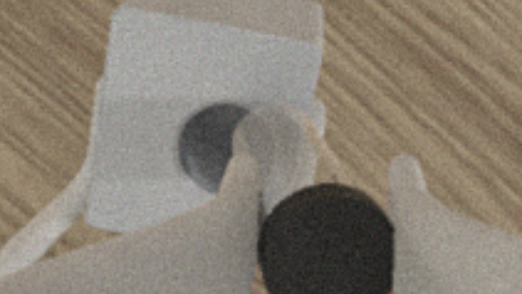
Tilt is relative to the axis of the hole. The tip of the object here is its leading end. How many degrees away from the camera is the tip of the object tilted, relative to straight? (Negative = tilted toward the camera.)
4°
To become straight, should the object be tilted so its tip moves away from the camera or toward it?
It should be tilted so its tip moves toward the camera.
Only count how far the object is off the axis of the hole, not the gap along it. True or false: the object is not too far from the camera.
True
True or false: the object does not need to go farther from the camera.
False
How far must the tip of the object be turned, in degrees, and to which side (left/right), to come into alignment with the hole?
10 degrees, right
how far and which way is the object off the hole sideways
8.3 mm right
